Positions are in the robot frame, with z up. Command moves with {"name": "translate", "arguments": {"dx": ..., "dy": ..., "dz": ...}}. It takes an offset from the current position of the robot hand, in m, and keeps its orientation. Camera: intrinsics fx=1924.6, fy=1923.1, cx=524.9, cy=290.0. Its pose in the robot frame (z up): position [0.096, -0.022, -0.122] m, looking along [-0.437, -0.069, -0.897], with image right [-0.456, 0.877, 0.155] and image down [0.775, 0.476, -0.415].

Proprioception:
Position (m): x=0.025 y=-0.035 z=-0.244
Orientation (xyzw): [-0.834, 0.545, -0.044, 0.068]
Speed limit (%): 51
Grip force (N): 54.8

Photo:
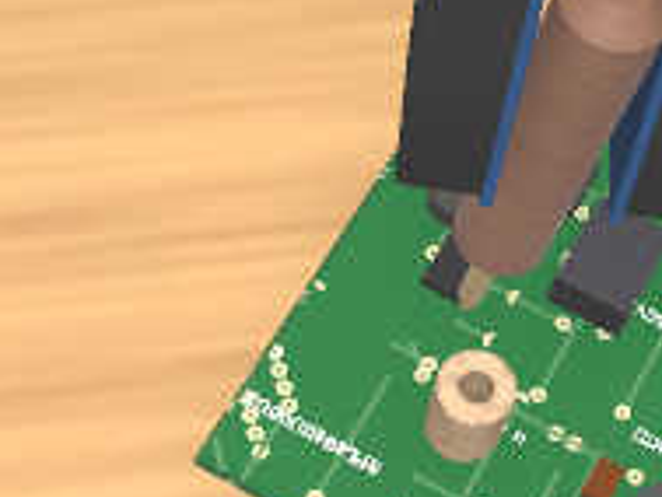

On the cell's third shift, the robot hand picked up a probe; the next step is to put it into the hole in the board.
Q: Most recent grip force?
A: 54.8 N
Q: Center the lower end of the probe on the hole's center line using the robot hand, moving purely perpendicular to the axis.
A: {"name": "translate", "arguments": {"dx": 0.001, "dy": 0.004, "dz": 0.000}}
